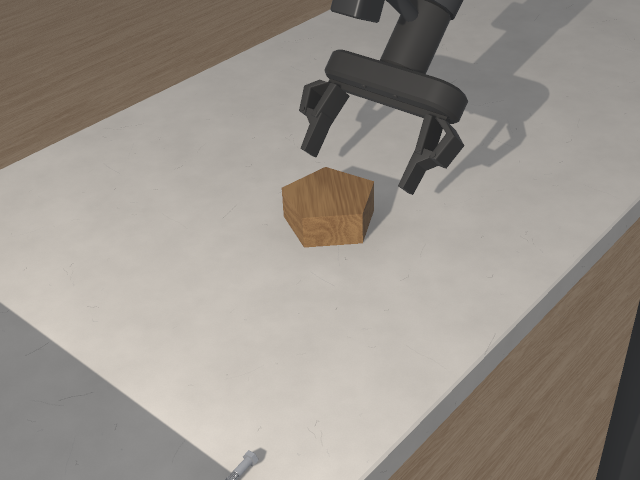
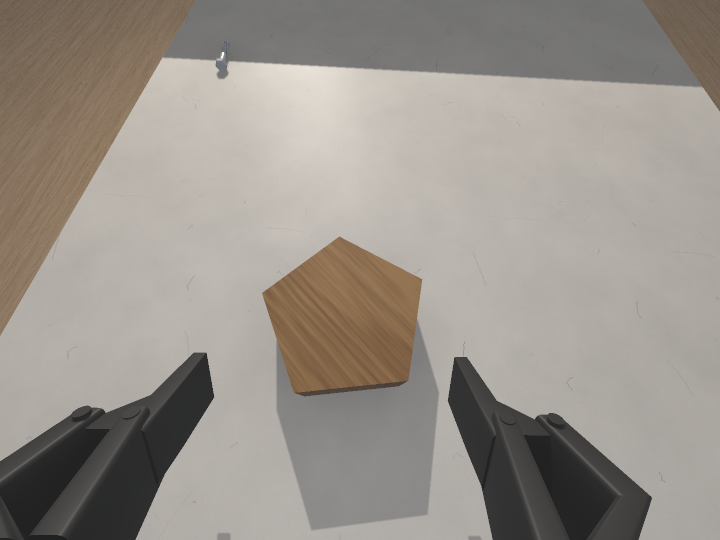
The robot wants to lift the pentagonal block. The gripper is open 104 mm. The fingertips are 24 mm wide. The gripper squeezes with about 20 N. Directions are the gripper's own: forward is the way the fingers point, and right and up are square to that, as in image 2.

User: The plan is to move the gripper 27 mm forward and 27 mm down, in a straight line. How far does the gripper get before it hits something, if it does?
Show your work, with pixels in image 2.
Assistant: Path of the gripper's tip: [331, 377] to [336, 385]
Height above the table: 40 mm to 1 mm
After 32 mm, a finger hits the table at [431, 403].
Answer: About 32 mm

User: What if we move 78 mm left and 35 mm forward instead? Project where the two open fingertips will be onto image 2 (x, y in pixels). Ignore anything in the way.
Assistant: [95, 329] and [288, 333]

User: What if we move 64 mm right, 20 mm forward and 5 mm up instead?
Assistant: [359, 343] and [569, 347]

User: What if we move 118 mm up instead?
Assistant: [154, 52] and [499, 62]

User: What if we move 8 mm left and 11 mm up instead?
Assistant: [186, 354] and [434, 358]

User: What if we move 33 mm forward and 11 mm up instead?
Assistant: [237, 316] and [434, 320]

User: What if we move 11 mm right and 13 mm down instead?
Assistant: [240, 401] and [472, 404]

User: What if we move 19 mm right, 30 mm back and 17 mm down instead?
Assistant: [231, 472] and [521, 476]
